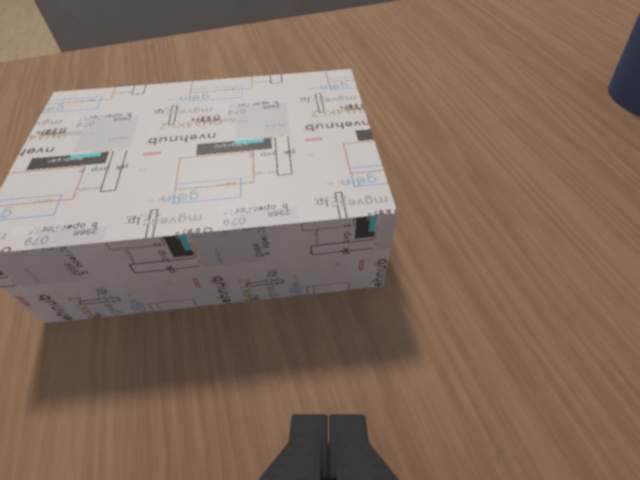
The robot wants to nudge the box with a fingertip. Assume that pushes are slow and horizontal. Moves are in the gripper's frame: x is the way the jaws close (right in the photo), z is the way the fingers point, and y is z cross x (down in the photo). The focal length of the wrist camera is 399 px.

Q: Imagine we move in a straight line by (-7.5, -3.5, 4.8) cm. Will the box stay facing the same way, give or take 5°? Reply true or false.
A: false
